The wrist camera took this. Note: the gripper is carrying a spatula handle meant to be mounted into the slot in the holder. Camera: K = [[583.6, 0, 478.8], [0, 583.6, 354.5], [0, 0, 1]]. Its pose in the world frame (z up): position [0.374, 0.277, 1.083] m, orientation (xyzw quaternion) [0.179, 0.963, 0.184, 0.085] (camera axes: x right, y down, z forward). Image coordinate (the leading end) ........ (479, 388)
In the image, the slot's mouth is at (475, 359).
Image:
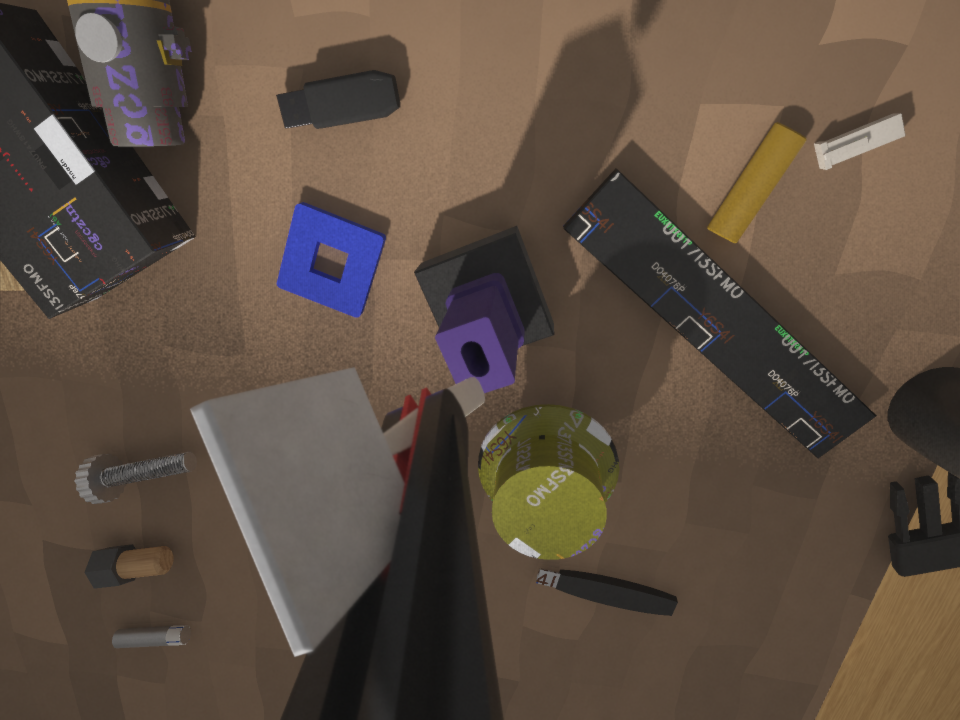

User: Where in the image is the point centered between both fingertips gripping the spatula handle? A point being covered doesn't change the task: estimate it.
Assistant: (429, 411)
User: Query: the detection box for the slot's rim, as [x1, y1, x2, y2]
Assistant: [460, 341, 489, 376]
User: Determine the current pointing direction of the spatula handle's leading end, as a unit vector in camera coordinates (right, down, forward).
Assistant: [0.21, -0.07, 0.97]
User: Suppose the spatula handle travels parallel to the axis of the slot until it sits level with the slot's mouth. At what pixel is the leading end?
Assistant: (482, 374)
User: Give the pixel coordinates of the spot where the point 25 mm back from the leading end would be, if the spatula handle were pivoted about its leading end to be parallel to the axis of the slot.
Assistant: (470, 429)
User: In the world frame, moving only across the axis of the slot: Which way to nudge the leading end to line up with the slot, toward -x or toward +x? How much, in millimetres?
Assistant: +x, 0.2 mm
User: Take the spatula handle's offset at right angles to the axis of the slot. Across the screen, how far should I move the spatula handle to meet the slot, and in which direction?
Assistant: 3.4 mm to the left
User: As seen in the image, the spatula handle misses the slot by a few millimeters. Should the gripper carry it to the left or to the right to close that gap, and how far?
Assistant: To the left, 3.4 mm
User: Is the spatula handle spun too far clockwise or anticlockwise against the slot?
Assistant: anticlockwise
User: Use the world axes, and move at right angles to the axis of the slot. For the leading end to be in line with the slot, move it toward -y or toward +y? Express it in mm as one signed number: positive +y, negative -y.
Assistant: -5.7
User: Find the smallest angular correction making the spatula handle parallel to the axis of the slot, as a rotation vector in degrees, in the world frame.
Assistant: [-19, 0, 0]
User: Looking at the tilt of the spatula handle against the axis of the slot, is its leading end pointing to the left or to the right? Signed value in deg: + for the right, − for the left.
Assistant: 11
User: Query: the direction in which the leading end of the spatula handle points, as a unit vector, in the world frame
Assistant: [0.00, 0.33, -0.94]
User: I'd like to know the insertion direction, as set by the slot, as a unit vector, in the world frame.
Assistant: [0.00, 0.00, -1.00]
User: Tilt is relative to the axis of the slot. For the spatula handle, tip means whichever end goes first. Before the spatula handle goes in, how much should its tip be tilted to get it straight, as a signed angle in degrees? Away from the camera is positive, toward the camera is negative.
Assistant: -16°
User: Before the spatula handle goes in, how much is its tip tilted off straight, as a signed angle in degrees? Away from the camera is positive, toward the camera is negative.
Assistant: +16°
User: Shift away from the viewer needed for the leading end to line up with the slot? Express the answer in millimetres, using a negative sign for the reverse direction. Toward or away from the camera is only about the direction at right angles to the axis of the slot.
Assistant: -4.5
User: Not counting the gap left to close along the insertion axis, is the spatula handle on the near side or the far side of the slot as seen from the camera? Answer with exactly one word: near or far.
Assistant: far
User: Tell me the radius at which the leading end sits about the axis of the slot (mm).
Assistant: 5.7 mm
